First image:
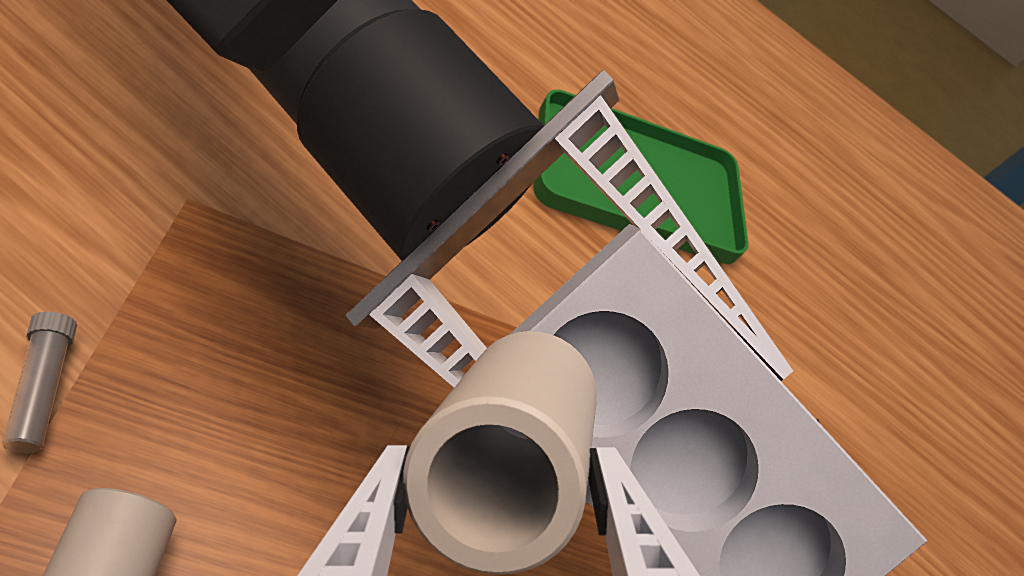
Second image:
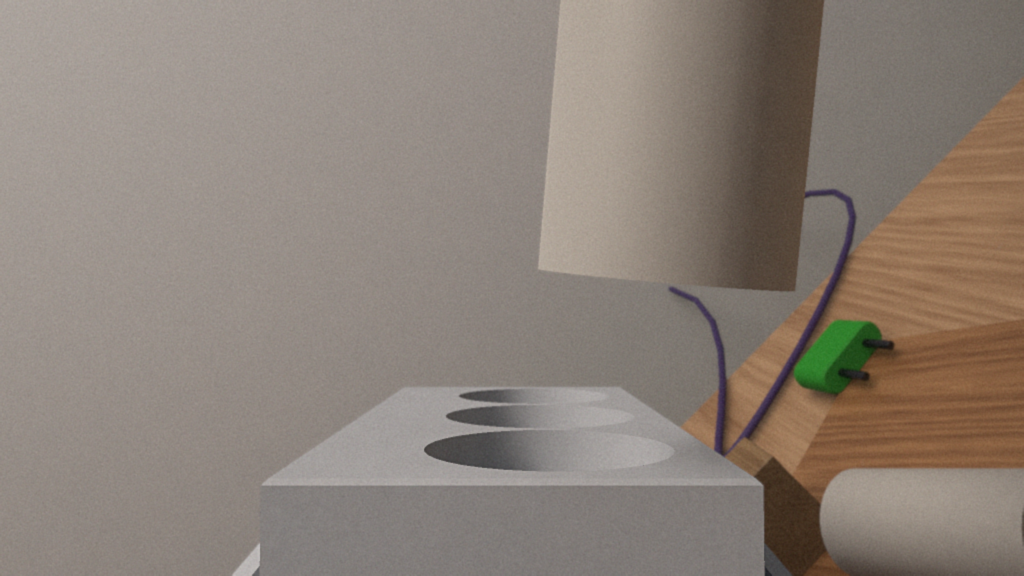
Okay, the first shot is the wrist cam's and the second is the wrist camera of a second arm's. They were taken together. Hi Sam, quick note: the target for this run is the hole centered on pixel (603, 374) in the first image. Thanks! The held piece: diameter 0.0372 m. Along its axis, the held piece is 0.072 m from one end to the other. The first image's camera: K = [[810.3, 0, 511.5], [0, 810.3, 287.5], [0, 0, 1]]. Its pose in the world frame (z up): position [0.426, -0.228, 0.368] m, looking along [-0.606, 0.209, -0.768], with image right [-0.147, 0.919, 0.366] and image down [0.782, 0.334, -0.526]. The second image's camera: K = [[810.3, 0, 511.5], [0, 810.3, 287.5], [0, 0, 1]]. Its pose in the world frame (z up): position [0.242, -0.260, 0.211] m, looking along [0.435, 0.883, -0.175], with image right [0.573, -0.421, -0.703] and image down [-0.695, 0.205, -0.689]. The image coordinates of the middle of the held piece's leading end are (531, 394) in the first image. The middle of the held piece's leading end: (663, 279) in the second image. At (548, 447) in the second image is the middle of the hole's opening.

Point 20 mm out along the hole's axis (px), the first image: (610, 391)
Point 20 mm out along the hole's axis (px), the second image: (548, 327)
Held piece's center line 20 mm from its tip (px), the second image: (675, 143)
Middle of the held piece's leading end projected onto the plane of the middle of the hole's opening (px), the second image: (664, 465)
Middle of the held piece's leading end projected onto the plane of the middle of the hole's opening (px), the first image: (531, 372)
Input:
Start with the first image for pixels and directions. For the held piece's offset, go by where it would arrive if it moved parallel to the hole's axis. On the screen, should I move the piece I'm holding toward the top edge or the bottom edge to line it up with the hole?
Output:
bottom
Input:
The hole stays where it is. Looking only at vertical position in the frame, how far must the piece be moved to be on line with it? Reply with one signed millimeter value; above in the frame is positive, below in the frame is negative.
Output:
-0.9 mm
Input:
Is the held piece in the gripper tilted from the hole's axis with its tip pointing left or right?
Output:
Right
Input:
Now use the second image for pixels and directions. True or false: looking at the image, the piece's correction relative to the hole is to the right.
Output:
False
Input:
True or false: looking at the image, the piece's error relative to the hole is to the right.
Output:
True
